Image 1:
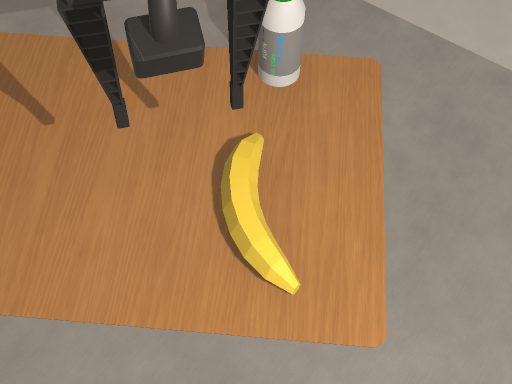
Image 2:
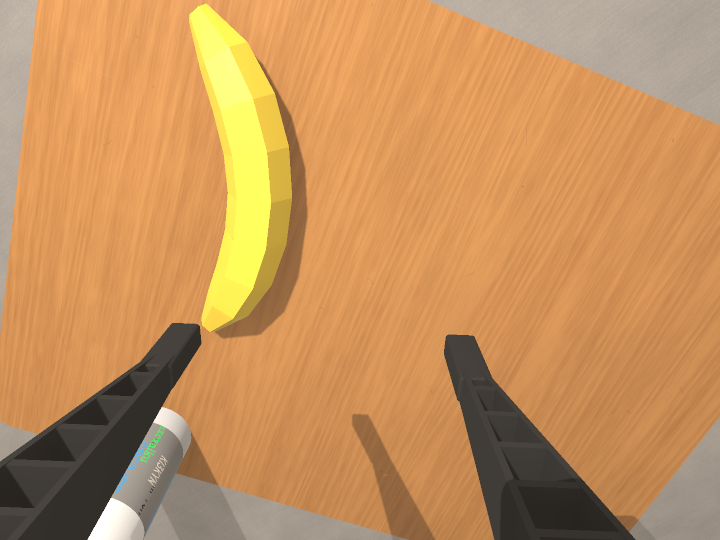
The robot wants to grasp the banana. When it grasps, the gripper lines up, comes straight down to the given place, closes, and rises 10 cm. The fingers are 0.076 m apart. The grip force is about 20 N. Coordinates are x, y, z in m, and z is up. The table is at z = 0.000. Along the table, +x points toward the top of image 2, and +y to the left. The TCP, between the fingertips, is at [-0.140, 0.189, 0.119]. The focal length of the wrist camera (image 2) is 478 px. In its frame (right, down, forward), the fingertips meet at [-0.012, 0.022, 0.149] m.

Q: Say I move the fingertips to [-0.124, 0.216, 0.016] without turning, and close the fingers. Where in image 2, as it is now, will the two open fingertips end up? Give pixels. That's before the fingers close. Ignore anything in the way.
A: [209, 206] and [361, 213]

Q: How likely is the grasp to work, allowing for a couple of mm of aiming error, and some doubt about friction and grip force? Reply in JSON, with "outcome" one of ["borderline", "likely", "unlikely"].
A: {"outcome": "borderline"}

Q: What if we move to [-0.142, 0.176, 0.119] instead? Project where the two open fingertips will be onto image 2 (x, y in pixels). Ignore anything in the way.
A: [243, 340] and [485, 350]

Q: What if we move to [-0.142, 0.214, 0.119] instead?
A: [122, 339] and [364, 349]

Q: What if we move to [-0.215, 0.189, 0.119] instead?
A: [225, 514] and [431, 522]

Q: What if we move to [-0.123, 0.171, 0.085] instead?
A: [274, 247] and [482, 256]
